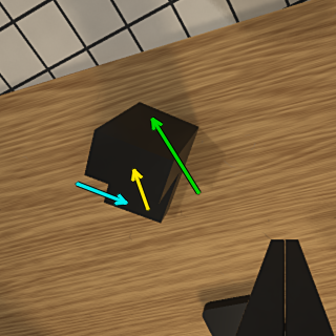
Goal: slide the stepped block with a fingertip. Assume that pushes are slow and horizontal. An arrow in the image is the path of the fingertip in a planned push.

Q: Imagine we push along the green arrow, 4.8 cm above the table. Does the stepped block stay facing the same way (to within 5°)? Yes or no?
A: No

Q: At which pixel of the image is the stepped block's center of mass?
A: (147, 160)

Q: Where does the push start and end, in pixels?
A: From (198, 192) to (152, 119)
